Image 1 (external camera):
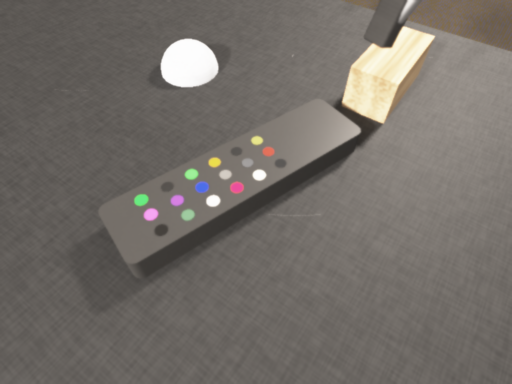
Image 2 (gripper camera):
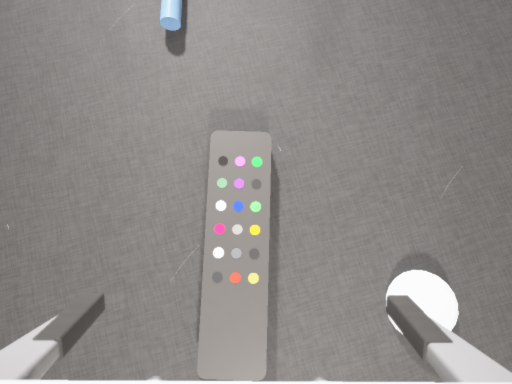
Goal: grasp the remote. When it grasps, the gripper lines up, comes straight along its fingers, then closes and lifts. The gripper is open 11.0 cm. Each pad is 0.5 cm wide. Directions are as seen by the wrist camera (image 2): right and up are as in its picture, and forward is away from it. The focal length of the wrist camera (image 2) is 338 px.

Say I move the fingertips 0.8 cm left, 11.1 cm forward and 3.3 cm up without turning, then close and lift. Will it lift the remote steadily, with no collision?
Yes.

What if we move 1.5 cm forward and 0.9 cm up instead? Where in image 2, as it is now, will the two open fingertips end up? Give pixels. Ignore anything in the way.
(120, 270) and (373, 272)

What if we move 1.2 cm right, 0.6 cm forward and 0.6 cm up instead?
(141, 282) and (409, 284)

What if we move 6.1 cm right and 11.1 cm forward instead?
(259, 251) and (411, 252)

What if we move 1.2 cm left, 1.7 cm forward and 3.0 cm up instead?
(95, 220) and (343, 223)

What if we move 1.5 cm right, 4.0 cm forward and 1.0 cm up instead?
(168, 256) and (384, 257)

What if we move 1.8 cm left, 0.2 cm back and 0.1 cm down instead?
(56, 305) and (341, 307)

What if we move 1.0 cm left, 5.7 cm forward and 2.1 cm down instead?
(131, 306) and (328, 307)
